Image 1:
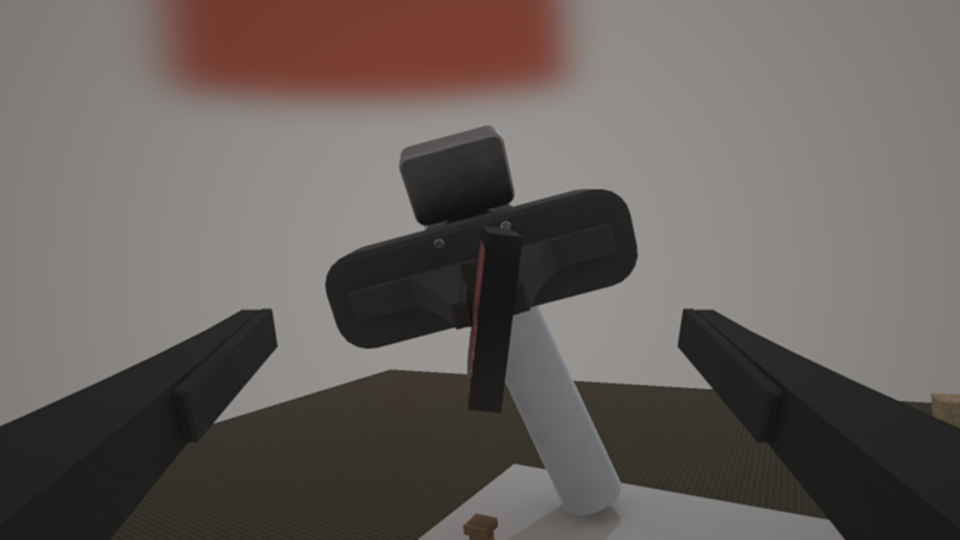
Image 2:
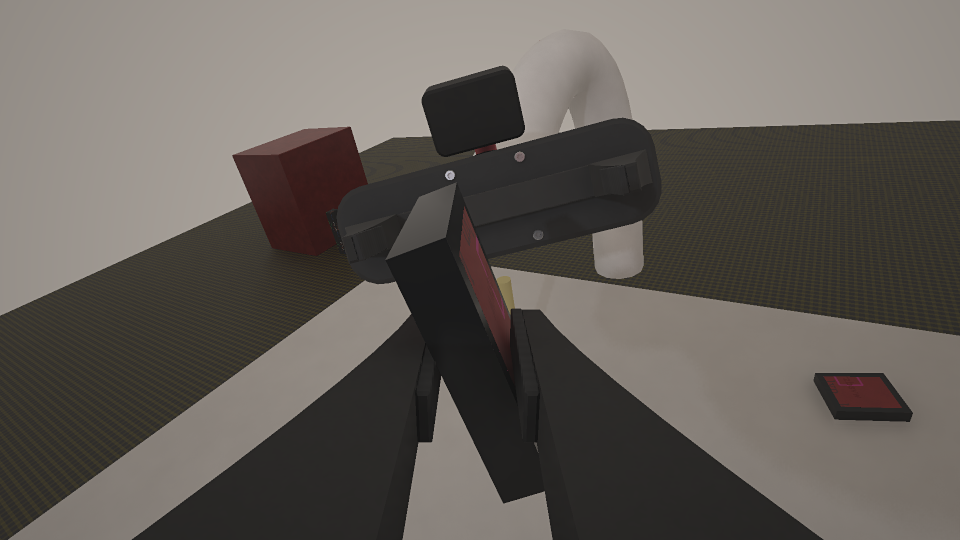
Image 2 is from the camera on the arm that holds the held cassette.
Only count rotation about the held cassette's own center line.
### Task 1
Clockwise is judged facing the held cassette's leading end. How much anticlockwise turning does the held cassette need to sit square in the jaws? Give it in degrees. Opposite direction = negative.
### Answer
21
